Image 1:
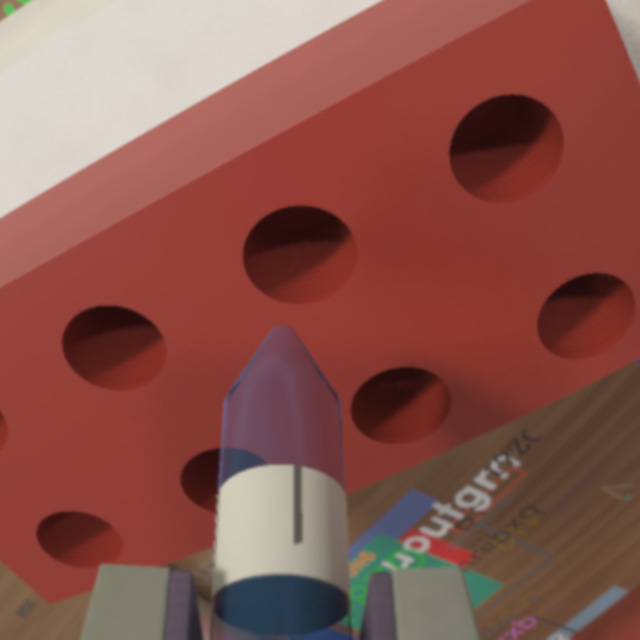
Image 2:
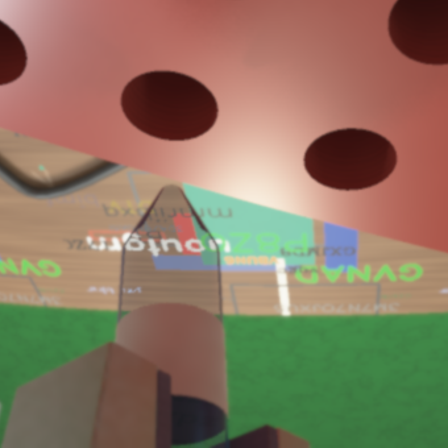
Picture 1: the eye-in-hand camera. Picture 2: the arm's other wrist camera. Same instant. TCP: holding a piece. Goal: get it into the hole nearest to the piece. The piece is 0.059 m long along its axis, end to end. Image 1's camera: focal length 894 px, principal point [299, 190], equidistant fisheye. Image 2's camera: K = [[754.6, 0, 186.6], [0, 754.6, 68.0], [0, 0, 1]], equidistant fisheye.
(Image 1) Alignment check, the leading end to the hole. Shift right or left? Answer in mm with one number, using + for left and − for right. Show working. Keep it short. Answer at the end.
Leading end at [283, 334], hole at [300, 256]
Gap along the axis ≈ 19.5 mm
Pushed straight in, it lands at [281, 265]
Its miss has a component of 18.8 px left
Scale that way ≈ 6.16 px/mm
Offset = 18.8 / 6.16 = 3.1 mm
Answer: -3.1
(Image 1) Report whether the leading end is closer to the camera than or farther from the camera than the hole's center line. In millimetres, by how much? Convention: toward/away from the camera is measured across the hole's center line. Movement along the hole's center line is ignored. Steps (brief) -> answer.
Image 1: leading end at [283, 334], hole at [300, 256]
Image 2: leading end at [171, 192], hole at [169, 107]
Let g be the gap along the axis, d the offset away from image 1's camera, and s the offset to the right in image 1
s ≈ -3.1 mm
In image 1 it looks 11.2 mm out along the axis: 0.51 g + 0.86 d + 0.02 s = 11.2
In image 2 it looks 14.3 mm out along the axis: 0.71 g - 0.57 d - 0.4 s = 14.3
Solving: g = 19.6 mm, d = 1.5 mm
Answer: 1.5 mm farther
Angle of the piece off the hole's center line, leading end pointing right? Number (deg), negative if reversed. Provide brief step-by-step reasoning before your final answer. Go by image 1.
Leading end at [283, 334]
30 mm back along its center line: [281, 508]
If it were straight, that would be at [286, 481]
The difference has a component of 6.4 px left
At about 8.4 px/mm, that's 6.4 / 8.4 = 0.8 mm
Its rear end leans asin(0.8 / 30) = 2° that way, so its leading end points right
Answer: 2
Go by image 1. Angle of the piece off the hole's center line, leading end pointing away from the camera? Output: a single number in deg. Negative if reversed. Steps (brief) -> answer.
If it were straight, the piece would be seen about 36° from end-on
It's seen about 45° from end-on
Its rear end leans 45 - 36 = 9° farther from the camera, so its leading end points closer to the camera
Answer: -9
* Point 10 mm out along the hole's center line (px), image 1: [301, 289]
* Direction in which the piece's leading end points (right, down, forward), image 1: [-0.01, -0.59, 0.81]
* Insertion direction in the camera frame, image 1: [-0.03, -0.44, 0.90]
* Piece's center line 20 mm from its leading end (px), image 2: [170, 285]
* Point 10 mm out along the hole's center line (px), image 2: [161, 146]
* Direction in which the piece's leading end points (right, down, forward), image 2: [-0.01, -0.59, 0.81]
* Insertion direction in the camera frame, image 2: [0.13, -0.66, 0.74]
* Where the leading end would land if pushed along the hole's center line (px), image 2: [186, 112]
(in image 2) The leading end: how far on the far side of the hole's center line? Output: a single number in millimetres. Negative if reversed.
0.6
